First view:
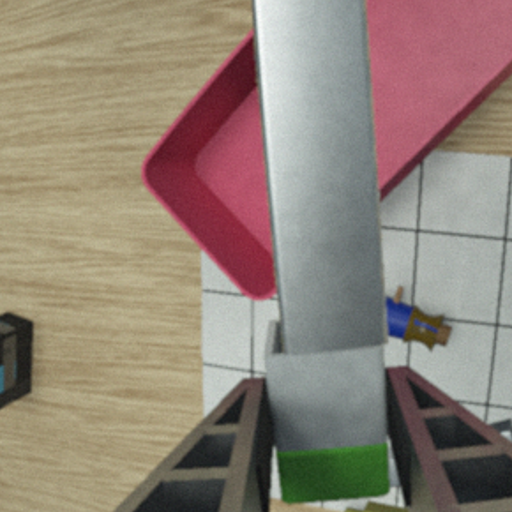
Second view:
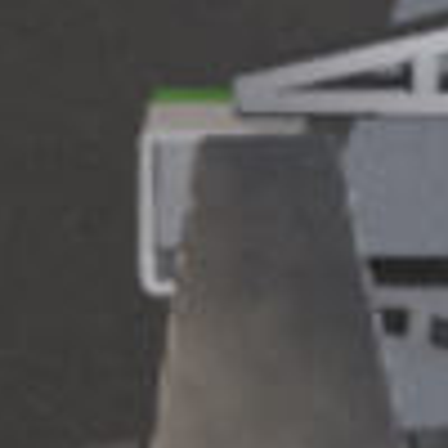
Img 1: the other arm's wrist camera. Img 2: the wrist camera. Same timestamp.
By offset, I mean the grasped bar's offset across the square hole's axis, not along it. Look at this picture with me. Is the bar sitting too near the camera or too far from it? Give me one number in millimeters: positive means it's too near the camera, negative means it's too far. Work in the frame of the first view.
+6.2 mm
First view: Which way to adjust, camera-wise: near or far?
Far.
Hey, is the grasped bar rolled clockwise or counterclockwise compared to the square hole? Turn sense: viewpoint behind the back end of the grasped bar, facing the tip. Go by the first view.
Counterclockwise
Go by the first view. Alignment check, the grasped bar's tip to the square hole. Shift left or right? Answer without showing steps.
Left
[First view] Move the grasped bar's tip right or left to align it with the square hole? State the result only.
Left
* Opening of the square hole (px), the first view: [322, 332]
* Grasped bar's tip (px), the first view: [331, 333]
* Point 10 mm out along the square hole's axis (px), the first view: [318, 287]
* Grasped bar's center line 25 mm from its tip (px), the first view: [321, 209]
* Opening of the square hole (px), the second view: [224, 212]
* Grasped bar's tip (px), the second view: [269, 202]
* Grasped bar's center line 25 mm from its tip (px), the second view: [271, 251]
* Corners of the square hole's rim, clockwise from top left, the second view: [152, 141], [297, 141], [296, 281], [153, 281]
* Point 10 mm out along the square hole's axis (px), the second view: [224, 230]
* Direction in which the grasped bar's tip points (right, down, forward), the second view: [-0.04, -0.27, 0.96]
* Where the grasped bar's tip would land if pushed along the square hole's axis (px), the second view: [269, 199]
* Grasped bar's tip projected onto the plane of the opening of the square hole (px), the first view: [332, 342]
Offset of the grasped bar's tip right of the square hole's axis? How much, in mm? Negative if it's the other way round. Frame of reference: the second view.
6.2
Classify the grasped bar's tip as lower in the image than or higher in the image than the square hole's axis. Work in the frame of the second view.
Higher
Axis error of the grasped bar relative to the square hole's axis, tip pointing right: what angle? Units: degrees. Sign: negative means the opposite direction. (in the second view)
0
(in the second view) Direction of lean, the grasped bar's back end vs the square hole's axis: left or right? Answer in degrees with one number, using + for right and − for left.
0
